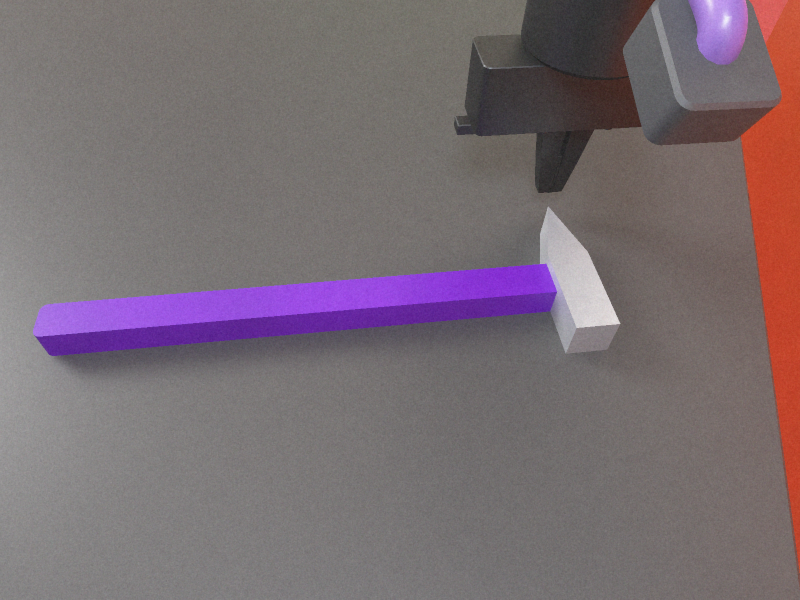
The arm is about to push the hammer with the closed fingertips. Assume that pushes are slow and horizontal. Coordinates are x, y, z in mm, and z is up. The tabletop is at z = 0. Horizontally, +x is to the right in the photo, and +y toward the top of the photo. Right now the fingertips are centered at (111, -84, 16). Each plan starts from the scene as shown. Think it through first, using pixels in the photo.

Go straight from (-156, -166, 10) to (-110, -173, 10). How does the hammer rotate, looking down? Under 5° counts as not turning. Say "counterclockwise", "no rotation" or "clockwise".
Center of mass: (528, 290)
Path: (20, 298) to (112, 311)
Looking along the push, its line passes 49 mm right of the center of mass.
The fingertip meets that side 65° from head-on, so it slides along it, and the force ends up near the center of mass.
Answer: no rotation

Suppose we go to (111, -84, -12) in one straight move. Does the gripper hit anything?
Path of the gripper's tip: (547, 188) to (538, 224)
Height above the table: 16 mm to -12 mm
After 16 mm, a finger hits the table at (545, 213).
Answer: Yes
